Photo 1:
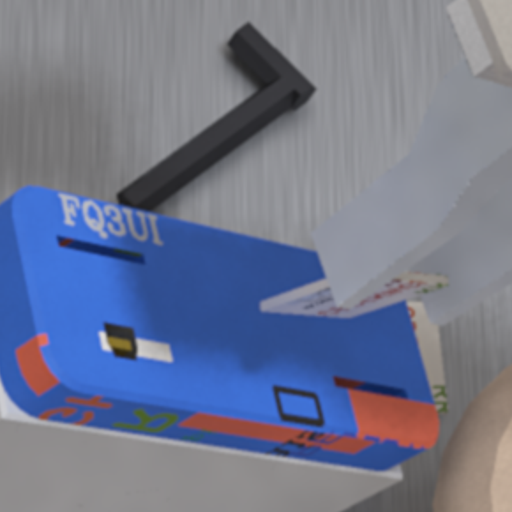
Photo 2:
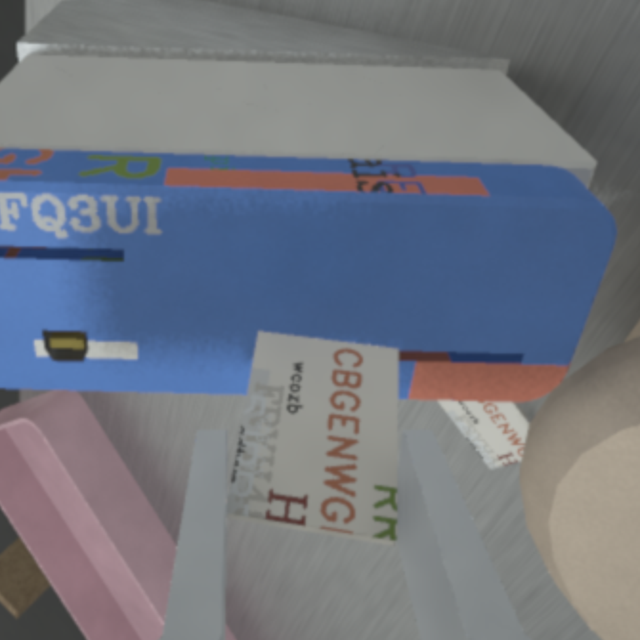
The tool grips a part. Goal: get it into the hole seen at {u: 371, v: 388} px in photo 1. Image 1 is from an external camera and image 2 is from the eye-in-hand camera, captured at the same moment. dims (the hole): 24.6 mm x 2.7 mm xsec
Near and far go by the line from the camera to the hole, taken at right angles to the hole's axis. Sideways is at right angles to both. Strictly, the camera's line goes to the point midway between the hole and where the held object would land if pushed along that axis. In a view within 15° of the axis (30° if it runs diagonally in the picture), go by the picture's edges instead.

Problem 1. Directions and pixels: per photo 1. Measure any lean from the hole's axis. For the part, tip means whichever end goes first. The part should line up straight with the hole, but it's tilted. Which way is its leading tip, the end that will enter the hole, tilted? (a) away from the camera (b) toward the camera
a
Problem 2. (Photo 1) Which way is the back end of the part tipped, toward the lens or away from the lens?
Toward the lens
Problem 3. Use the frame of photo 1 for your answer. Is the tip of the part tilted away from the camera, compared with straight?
Yes
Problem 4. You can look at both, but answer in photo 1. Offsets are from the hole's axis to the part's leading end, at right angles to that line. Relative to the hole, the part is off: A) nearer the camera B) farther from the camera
A
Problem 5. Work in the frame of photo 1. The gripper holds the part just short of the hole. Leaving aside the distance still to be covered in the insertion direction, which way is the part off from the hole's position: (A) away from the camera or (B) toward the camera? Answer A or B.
B
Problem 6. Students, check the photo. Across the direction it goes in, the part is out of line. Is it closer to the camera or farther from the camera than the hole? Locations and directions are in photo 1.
Closer
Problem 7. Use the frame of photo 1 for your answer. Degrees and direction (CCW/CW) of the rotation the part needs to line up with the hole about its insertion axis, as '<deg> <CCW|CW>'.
2 CW
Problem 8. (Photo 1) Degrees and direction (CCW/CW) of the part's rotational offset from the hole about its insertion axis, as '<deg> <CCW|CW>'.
2 CCW
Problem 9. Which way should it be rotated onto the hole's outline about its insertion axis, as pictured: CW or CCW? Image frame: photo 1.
CW
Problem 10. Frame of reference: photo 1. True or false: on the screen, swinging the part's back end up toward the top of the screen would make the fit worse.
False
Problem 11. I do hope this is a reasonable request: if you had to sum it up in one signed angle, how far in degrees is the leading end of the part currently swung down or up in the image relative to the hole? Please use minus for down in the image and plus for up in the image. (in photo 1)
+9°
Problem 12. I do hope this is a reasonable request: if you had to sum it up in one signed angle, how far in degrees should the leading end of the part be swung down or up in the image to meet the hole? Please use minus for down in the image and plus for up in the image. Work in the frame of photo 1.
-9°
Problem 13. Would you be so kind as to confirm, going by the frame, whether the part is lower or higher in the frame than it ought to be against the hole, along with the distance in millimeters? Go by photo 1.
Higher, 22 mm
